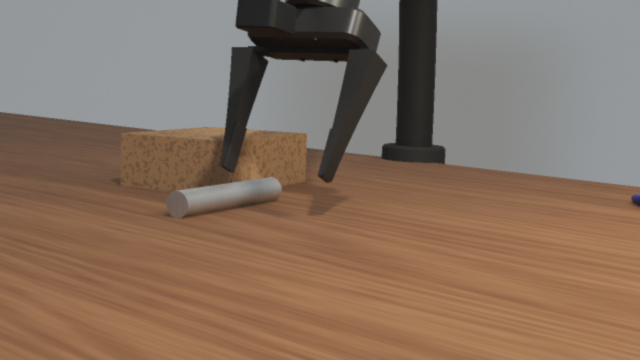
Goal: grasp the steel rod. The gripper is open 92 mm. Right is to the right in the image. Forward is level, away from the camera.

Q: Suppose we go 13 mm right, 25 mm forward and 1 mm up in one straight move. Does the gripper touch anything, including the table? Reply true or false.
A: false
